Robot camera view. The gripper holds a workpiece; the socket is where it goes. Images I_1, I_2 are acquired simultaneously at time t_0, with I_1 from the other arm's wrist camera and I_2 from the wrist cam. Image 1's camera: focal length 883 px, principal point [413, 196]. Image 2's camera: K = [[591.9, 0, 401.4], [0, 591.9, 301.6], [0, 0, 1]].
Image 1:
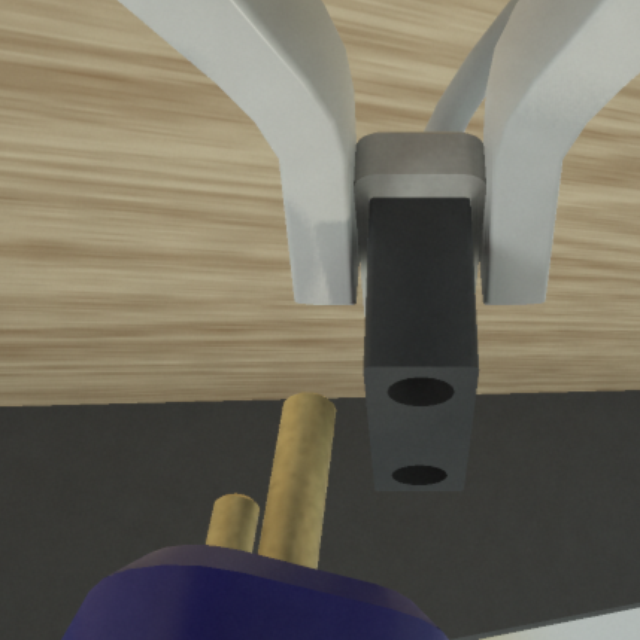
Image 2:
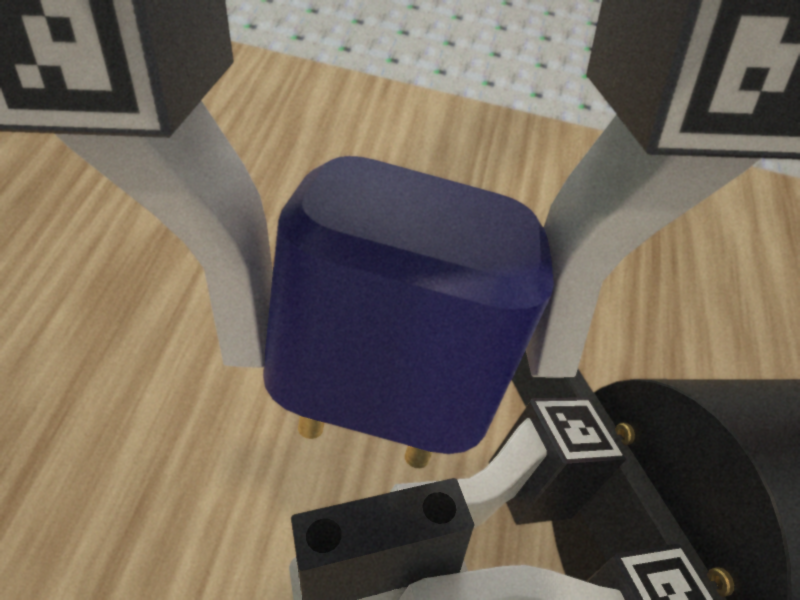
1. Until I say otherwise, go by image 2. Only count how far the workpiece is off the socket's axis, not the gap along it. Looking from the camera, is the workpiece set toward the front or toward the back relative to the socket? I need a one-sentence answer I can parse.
It is set toward the back.
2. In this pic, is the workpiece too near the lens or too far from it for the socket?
Too far
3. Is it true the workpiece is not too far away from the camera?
No
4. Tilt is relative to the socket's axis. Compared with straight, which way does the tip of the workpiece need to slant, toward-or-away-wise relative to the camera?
Away from the camera
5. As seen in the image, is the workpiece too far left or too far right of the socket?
Too far left
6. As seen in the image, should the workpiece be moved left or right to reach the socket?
Right
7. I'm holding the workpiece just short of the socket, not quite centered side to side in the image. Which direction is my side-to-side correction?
Rightward.
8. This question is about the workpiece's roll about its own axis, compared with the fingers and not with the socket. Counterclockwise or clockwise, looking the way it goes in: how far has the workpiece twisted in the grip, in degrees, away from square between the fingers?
clockwise, 8.6 degrees
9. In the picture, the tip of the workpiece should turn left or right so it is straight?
right
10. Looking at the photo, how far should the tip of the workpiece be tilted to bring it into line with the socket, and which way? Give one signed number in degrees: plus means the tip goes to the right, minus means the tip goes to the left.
8.6°
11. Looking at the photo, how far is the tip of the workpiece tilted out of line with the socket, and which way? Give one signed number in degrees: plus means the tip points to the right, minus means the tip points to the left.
-8.6°
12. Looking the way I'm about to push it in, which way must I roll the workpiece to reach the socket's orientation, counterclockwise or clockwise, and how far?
Counterclockwise, 26.0°.
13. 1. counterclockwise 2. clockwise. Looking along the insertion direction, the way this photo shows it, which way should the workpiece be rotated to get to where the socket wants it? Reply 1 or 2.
1
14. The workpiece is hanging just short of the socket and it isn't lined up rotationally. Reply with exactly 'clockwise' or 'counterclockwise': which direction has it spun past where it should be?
clockwise
